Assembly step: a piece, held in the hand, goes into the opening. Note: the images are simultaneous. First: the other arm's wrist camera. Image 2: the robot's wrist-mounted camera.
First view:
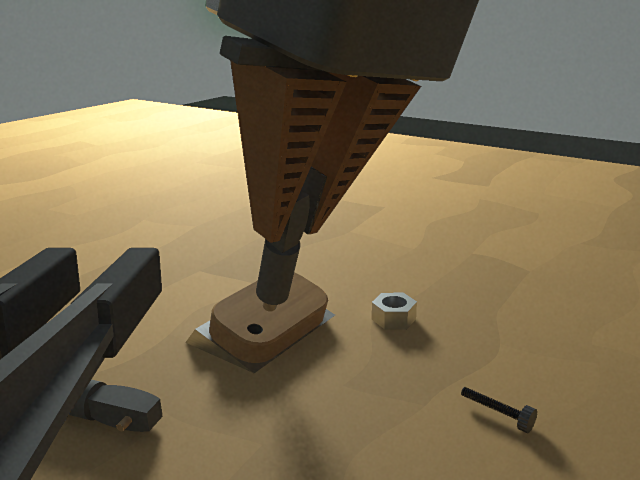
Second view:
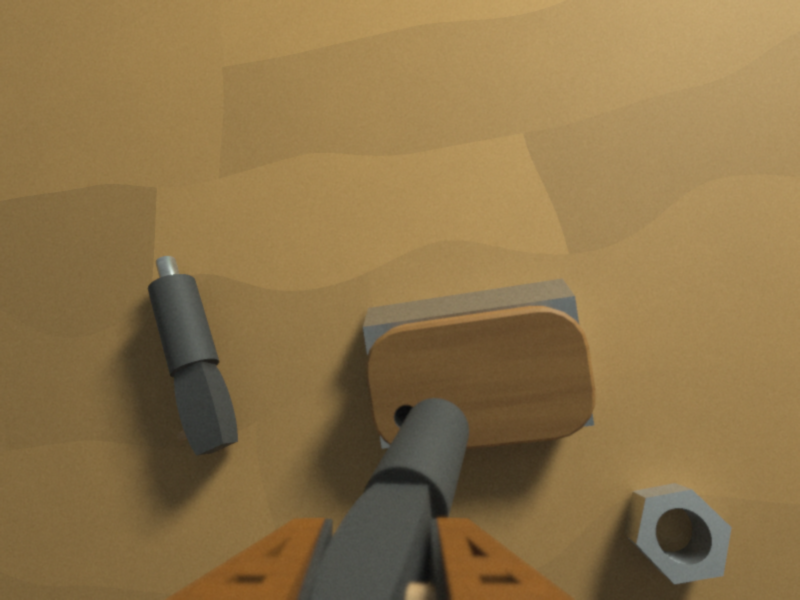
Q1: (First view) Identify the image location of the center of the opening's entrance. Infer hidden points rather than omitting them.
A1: (255, 329)
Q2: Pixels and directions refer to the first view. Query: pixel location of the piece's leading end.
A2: (269, 306)
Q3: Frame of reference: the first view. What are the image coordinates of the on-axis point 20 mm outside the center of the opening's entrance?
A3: (261, 293)
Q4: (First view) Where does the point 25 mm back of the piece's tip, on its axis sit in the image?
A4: (277, 268)
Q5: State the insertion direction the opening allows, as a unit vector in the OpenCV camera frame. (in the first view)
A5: [-0.20, 0.83, 0.52]
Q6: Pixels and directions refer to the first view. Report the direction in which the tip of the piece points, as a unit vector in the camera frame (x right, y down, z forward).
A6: [-0.19, 0.72, 0.67]
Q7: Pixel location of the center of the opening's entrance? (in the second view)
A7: (406, 417)
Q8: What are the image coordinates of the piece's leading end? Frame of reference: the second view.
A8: (444, 411)
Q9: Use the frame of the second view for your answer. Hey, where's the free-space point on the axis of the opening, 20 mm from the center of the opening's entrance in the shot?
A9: (396, 443)
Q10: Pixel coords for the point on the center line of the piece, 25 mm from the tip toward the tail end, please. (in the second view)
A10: (423, 461)
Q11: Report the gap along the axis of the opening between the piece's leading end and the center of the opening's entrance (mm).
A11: 6.1
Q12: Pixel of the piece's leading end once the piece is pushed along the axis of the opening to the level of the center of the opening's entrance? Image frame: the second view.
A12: (444, 405)
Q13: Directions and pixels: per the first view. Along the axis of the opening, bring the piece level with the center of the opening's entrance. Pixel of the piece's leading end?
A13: (267, 316)
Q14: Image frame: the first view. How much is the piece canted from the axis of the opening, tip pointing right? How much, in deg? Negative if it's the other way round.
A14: 0
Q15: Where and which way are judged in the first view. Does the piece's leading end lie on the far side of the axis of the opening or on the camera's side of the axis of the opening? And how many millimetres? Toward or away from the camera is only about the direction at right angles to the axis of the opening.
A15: 10.1 mm to the far side
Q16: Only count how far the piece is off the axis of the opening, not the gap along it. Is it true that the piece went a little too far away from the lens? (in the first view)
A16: Yes
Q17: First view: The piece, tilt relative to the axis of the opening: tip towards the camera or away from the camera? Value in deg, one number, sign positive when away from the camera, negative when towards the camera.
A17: 11
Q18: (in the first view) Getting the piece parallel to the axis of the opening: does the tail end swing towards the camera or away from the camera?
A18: Away
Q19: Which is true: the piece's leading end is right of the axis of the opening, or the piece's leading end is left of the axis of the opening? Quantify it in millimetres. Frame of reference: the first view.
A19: 4.4 mm right
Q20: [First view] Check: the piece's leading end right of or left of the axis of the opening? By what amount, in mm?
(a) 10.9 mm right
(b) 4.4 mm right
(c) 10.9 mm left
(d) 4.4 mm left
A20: b
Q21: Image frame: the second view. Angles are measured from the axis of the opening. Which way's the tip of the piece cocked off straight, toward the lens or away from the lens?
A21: Toward
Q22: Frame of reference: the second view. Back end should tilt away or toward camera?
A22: toward
